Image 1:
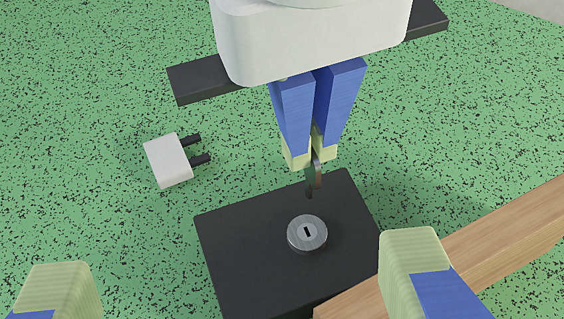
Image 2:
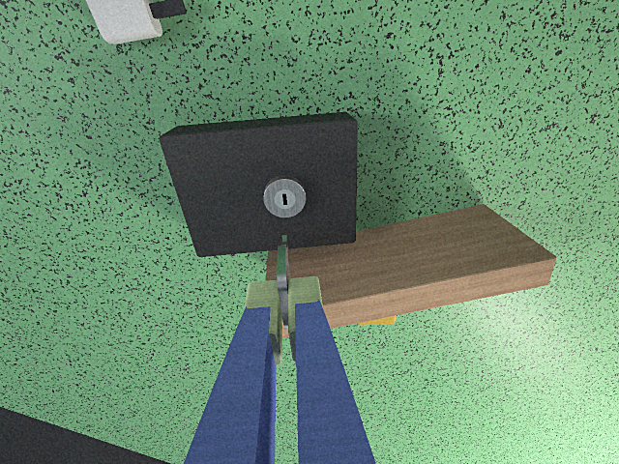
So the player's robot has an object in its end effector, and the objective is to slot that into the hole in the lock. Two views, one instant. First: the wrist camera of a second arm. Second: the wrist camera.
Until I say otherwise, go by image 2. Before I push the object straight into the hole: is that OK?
Yes. It's lined up and straight, so push it straight in.
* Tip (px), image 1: x=307, y=196
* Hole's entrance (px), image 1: x=307, y=231
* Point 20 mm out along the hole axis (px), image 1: x=307, y=217
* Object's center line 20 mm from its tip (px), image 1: x=308, y=177
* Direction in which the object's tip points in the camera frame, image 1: [0.02, 0.57, 0.82]
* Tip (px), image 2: x=284, y=236
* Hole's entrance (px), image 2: x=284, y=199
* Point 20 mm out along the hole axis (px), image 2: x=284, y=213
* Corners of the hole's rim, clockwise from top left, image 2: x=282, y=193, x=286, y=193, x=287, y=204, x=283, y=205
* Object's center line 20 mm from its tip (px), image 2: x=285, y=260
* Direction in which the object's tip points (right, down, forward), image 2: [-0.08, -0.51, 0.86]
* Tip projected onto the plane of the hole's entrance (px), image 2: x=285, y=199
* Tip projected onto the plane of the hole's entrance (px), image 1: x=307, y=231
